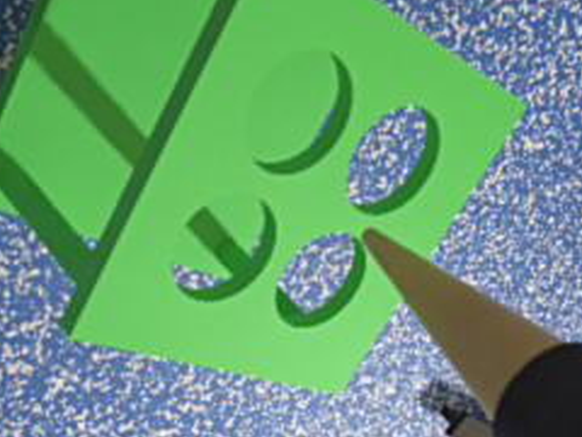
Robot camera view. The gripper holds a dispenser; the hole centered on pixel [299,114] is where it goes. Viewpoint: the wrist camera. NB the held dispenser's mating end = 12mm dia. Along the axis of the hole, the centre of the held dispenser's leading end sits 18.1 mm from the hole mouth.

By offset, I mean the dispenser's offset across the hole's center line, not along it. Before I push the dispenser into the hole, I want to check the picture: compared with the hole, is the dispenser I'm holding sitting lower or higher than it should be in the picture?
lower
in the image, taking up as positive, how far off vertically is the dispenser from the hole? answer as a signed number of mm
-6 mm
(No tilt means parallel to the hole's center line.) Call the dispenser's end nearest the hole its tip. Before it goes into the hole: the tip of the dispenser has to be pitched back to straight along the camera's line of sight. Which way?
Toward the lens
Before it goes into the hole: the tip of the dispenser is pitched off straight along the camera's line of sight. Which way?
Away from the lens
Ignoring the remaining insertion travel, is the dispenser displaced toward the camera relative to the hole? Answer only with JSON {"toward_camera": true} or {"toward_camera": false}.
{"toward_camera": false}
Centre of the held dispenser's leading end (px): (368, 235)
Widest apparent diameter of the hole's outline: 135 px
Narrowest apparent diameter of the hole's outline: 97 px
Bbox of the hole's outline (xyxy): [244, 48, 352, 175]
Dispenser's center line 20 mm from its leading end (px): (453, 313)
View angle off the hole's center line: 43°
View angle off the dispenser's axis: 41°
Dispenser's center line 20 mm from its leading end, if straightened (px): (465, 323)
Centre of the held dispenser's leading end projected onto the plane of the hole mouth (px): (293, 167)
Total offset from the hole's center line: 7 mm
